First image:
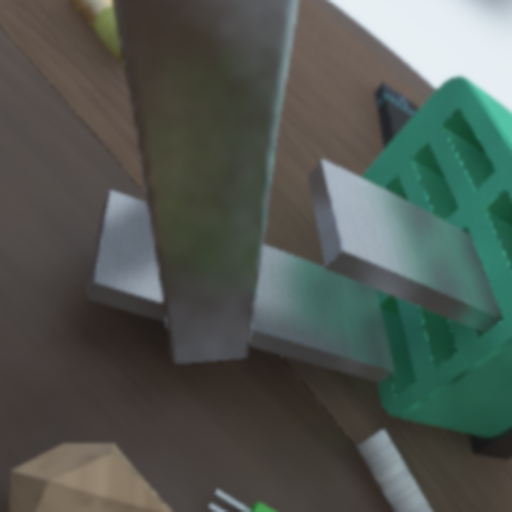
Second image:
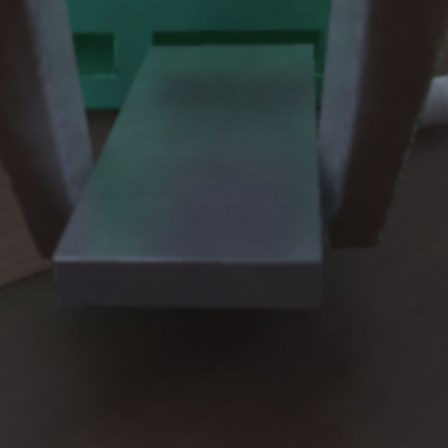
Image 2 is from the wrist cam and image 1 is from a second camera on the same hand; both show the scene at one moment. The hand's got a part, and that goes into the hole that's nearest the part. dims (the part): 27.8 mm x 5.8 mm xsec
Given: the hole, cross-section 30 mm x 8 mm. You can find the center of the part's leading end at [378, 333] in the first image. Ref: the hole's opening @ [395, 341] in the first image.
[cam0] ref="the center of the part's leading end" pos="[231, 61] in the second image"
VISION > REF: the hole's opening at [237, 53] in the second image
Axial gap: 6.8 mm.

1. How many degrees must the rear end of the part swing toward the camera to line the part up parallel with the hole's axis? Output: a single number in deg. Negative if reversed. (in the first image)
0
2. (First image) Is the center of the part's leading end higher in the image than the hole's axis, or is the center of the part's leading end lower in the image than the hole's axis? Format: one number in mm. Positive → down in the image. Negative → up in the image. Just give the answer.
-0.8
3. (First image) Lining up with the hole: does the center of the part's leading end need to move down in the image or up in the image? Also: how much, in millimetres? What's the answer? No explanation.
down, 0.8 mm
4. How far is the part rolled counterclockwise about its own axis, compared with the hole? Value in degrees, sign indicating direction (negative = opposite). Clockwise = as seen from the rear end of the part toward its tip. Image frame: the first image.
0
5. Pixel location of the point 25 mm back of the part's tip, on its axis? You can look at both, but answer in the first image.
[303, 307]
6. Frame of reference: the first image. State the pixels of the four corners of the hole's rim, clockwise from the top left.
[376, 307], [393, 291], [415, 381], [395, 395]
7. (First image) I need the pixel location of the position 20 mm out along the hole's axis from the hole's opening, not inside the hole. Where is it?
[339, 323]
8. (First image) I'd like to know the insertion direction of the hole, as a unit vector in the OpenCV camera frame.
[0.90, 0.28, 0.34]
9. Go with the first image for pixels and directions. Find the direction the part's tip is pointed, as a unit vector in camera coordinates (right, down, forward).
[0.90, 0.28, 0.34]
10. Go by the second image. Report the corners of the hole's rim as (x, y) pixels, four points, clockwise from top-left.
[152, 32], [322, 30], [321, 74], [155, 75]
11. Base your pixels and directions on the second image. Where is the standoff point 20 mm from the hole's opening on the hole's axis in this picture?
[230, 89]
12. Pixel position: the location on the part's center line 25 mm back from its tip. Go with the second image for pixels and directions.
[221, 110]
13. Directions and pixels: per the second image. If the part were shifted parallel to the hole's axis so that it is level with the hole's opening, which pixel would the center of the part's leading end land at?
[234, 50]
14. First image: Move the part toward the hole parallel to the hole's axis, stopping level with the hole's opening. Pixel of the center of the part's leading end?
[396, 339]
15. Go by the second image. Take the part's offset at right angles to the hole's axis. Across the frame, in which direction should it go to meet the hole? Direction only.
right
